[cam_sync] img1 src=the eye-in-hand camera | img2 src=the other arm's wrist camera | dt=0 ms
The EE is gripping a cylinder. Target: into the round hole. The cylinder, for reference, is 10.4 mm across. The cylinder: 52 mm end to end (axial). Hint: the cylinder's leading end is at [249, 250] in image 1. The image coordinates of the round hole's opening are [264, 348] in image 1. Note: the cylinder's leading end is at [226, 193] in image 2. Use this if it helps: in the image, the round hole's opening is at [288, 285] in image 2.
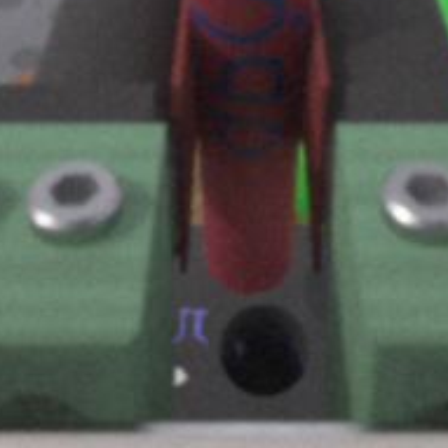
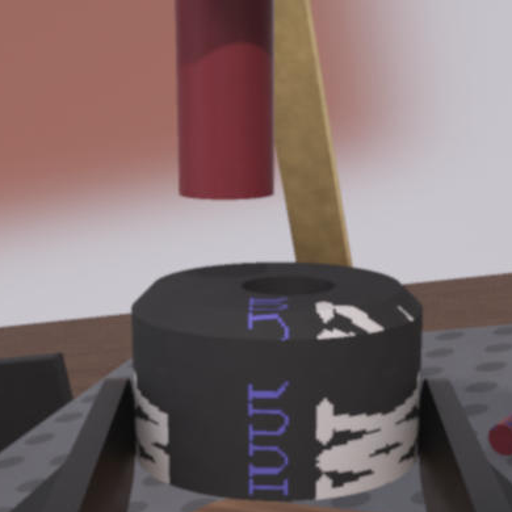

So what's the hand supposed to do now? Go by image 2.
Shift the cylinder 6.8 mm to the right and 2.1 mm away from the viewer. Then slide it straight in.
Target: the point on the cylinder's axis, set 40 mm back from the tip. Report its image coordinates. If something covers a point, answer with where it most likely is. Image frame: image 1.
[249, 27]
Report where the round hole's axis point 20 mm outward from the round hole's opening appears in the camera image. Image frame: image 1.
[266, 268]
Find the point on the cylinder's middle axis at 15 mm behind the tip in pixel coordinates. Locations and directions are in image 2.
[224, 51]
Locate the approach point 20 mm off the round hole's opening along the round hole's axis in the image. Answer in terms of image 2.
[288, 104]
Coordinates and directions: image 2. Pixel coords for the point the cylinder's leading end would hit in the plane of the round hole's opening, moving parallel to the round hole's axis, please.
[227, 289]
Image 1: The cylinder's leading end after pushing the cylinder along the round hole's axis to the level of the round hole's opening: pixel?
[248, 291]
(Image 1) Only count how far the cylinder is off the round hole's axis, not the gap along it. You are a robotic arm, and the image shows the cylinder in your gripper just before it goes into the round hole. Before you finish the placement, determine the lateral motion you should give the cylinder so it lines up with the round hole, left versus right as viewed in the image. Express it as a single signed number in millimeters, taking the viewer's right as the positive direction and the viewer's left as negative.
+2.0 mm
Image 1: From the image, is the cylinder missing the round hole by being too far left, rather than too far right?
Yes
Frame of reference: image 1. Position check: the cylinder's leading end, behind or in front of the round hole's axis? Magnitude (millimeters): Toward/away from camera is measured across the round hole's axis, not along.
Behind, 6.8 mm
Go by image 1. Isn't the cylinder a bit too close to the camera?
No
